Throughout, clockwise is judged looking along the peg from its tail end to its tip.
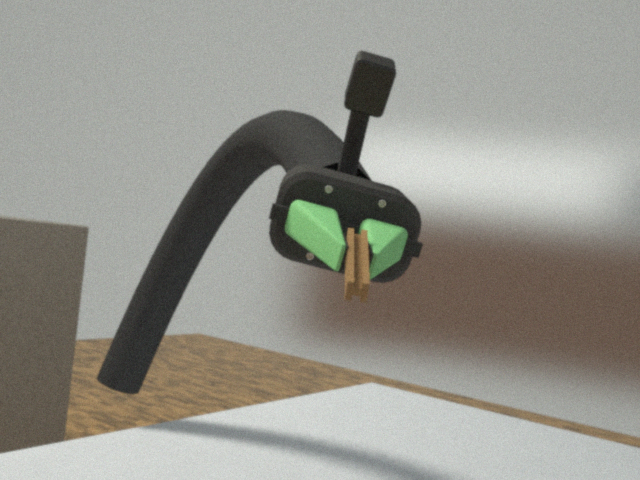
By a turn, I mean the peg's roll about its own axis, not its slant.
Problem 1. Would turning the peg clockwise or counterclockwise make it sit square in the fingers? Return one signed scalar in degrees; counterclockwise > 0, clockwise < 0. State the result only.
9
